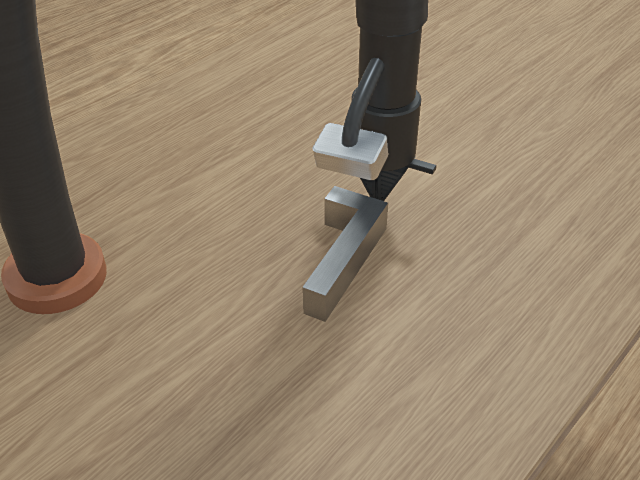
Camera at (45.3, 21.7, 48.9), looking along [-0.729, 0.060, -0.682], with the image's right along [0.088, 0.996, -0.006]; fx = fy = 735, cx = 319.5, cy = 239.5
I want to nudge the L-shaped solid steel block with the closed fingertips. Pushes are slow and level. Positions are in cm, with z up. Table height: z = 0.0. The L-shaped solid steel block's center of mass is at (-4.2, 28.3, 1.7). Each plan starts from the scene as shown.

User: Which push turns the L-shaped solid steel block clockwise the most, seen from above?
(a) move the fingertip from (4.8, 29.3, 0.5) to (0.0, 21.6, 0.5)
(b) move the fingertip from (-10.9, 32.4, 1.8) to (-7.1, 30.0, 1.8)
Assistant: (a)

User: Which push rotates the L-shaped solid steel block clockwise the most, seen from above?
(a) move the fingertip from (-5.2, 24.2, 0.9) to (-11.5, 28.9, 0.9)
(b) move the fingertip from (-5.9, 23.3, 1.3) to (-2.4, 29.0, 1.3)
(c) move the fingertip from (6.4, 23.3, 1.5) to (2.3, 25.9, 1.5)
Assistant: (a)

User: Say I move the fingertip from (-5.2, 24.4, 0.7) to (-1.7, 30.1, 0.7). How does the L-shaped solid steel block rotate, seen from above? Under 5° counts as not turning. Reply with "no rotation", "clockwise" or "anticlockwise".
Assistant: anticlockwise

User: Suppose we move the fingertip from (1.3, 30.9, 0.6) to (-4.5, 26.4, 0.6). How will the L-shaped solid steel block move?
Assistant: It slides, and turns clockwise by about 35° (seen from above).

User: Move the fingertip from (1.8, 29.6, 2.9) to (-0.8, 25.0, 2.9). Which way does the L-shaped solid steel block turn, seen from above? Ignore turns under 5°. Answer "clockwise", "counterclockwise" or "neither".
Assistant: clockwise

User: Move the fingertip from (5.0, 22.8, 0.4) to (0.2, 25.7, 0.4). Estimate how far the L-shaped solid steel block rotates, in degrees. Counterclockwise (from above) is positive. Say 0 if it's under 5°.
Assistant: 0

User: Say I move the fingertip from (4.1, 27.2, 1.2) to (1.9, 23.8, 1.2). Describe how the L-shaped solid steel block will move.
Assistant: It slides, and turns clockwise by about 20° (seen from above).
